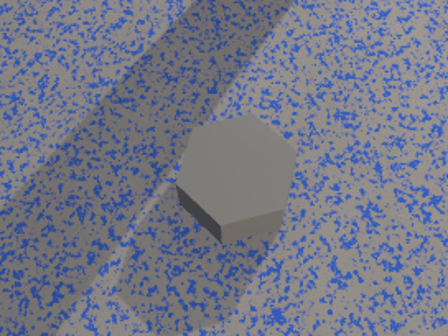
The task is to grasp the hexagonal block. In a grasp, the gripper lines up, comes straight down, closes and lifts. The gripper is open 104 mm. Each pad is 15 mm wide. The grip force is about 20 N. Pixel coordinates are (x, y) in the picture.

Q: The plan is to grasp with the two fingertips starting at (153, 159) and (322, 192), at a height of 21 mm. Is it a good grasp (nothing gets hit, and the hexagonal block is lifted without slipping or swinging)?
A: Yes.
